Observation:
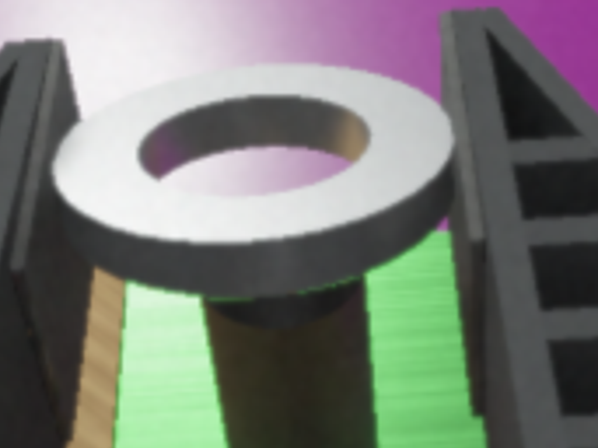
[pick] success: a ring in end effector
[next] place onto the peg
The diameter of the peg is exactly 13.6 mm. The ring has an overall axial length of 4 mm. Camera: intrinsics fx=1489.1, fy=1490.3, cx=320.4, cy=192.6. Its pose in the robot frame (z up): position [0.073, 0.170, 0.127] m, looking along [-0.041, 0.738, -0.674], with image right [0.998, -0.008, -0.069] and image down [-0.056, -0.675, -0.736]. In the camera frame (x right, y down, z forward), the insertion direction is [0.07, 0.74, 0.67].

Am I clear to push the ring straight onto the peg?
No. Tilt the ring's top 15° toward the camera, pivoting on its bottom. Move the ring 5 mm away from the camera. Then push it straight on.
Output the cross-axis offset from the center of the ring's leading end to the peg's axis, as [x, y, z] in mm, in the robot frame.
[0.4, 5.0, 0.0]
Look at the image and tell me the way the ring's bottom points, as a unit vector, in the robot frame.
[0.00, -0.26, -0.97]
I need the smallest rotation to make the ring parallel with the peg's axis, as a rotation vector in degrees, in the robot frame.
[15, 0, 0]
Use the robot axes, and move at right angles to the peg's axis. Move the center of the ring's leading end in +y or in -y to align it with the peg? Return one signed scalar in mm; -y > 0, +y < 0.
-5
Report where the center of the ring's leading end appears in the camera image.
(259, 198)
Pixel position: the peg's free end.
(278, 246)
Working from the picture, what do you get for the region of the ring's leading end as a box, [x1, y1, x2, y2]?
[63, 116, 454, 301]
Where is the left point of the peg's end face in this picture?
(217, 254)
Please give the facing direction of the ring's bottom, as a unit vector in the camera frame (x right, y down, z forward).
[0.07, 0.89, 0.46]
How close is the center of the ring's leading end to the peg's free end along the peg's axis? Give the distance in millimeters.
10 mm
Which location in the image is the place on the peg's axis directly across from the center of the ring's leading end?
(266, 151)
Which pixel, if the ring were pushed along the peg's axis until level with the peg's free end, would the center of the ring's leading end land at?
(271, 293)
